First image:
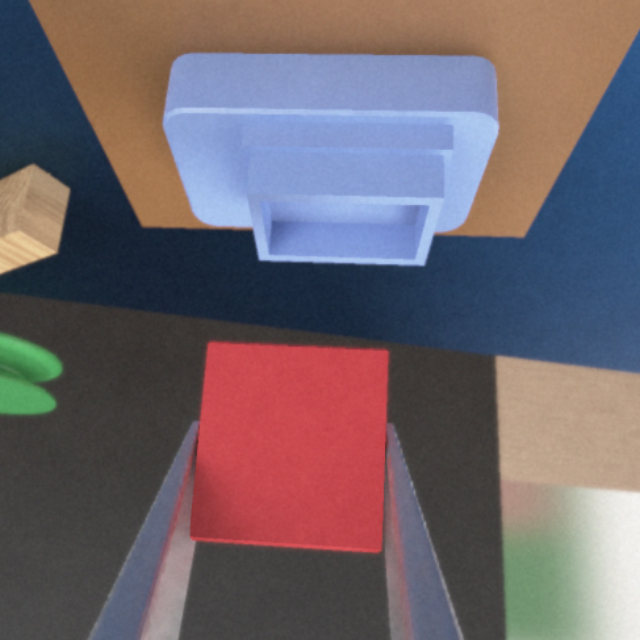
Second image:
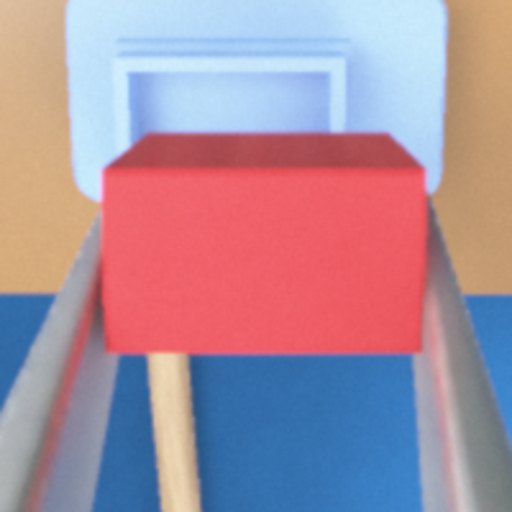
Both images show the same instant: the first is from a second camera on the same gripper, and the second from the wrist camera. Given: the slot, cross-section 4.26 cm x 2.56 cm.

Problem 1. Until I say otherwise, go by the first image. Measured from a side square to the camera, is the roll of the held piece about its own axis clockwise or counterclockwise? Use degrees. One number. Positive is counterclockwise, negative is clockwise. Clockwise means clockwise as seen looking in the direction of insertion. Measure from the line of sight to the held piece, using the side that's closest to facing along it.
4

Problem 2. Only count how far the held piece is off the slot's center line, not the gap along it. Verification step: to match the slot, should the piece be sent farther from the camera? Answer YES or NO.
YES

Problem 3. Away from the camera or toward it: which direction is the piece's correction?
Away from the camera.

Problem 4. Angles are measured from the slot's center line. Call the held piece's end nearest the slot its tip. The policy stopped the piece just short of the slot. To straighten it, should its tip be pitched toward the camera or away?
Its tip should be pitched away from the camera.
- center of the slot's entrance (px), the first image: (342, 232)
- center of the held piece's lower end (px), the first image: (300, 359)
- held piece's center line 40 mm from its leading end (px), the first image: (289, 524)
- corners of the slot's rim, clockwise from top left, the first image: (259, 201), (429, 205), (415, 259), (268, 255)
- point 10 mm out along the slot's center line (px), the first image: (341, 264)
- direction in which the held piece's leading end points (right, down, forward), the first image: [0.06, -0.98, 0.21]
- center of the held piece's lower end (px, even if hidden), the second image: (268, 200)
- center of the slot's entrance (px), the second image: (229, 132)
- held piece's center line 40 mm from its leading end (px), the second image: (264, 254)
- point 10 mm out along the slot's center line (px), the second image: (226, 141)
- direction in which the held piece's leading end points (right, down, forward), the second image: [0.01, -0.13, 0.99]
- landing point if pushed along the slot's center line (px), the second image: (272, 151)
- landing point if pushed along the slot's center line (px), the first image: (308, 222)

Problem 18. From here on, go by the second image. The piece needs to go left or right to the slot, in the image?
Left

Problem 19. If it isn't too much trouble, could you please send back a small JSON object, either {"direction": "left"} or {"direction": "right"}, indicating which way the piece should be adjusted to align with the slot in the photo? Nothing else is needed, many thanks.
{"direction": "left"}
